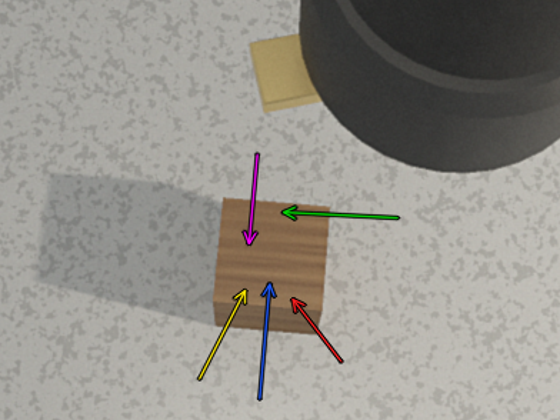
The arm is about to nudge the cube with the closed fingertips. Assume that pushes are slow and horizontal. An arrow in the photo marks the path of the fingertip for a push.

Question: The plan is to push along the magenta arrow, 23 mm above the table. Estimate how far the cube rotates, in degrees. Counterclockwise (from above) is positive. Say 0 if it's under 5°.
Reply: 22

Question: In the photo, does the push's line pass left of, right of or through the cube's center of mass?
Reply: Left of it

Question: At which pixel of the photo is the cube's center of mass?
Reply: (271, 268)

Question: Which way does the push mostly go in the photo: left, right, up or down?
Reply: down

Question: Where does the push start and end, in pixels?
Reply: From (257, 154) to (249, 243)
